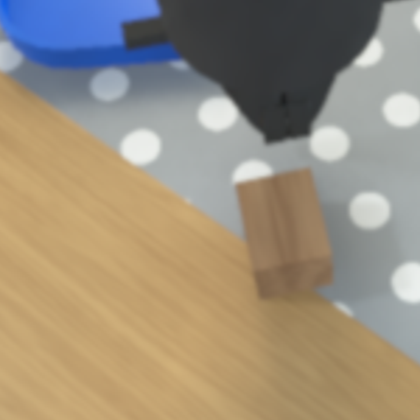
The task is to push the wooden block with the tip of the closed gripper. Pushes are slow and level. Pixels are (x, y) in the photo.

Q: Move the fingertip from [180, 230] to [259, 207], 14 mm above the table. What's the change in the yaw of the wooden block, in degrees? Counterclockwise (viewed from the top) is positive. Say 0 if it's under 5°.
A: -42
